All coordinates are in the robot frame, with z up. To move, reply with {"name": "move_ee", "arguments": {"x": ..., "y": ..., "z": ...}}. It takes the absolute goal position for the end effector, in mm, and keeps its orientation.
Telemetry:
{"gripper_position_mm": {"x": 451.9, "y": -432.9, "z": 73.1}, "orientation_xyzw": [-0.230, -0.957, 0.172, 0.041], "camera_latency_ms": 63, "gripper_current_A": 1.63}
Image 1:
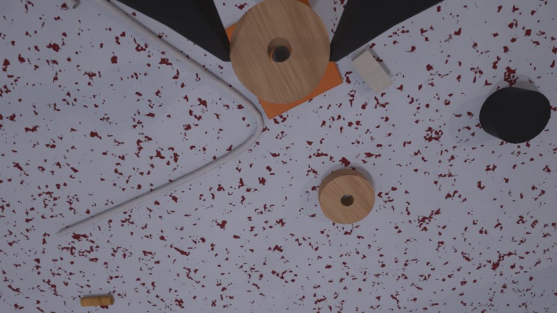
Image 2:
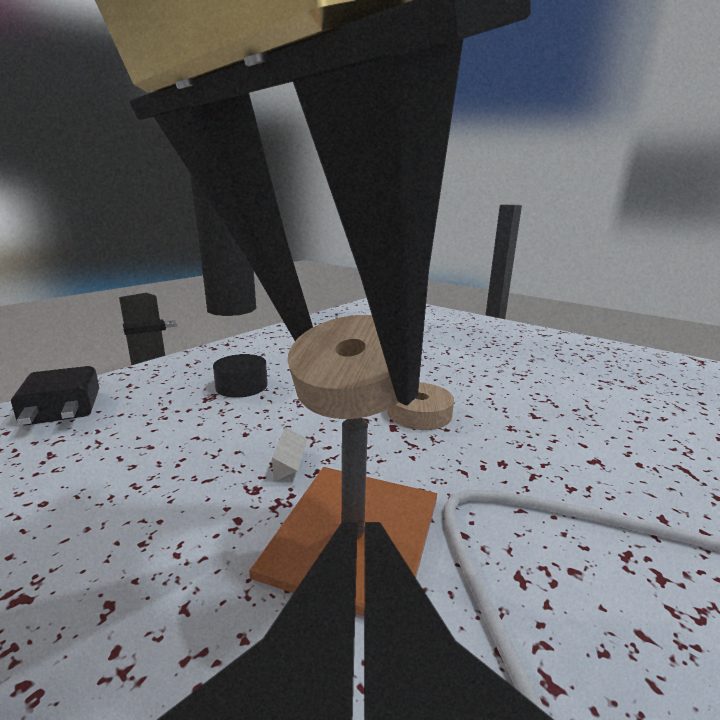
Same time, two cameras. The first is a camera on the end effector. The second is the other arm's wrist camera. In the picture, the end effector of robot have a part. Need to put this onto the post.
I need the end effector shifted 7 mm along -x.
{"name": "move_ee", "arguments": {"x": 444.9, "y": -432.9, "z": 73.1}}
